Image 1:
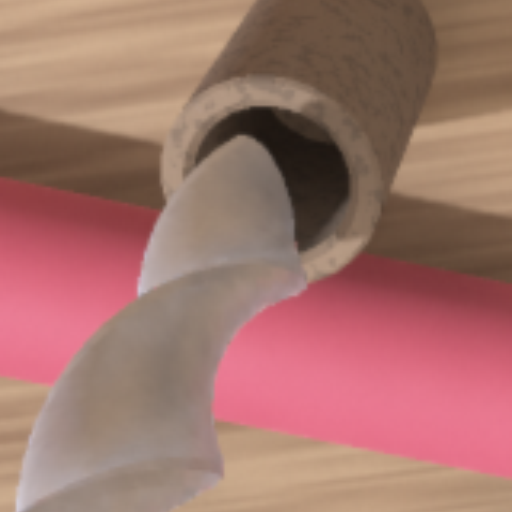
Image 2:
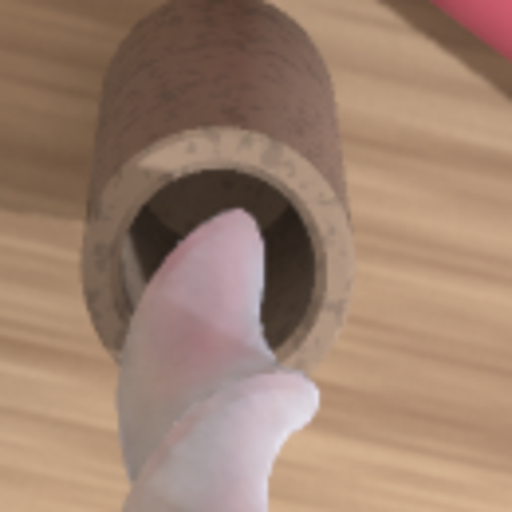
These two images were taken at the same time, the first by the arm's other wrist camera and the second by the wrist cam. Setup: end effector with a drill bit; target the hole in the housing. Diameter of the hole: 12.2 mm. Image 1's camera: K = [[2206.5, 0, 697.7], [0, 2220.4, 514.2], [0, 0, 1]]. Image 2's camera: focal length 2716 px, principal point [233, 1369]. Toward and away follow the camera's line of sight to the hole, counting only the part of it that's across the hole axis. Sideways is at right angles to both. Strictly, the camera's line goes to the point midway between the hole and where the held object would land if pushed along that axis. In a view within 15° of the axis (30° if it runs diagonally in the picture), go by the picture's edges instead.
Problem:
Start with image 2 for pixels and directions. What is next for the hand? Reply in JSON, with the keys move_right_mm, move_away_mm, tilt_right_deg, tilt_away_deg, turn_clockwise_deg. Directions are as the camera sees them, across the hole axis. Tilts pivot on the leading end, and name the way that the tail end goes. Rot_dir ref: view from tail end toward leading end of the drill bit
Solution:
{"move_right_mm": 0.0, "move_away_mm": -0.1, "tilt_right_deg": 0, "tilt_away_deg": 0, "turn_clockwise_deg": 0}
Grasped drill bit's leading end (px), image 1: [257, 207]
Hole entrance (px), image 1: [270, 185]
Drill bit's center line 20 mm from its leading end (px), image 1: [199, 318]
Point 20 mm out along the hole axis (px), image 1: [215, 290]
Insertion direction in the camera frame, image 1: [0.02, -0.49, 0.87]
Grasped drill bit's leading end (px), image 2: [217, 303]
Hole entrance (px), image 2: [218, 274]
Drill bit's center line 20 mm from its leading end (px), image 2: [218, 424]
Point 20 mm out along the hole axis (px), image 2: [218, 390]
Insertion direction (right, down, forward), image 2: [-0.01, -0.64, 0.77]
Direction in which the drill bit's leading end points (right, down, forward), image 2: [-0.01, -0.64, 0.77]
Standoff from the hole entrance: 4.9 mm
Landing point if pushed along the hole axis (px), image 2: [217, 277]
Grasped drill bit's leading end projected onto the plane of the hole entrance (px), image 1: [270, 183]
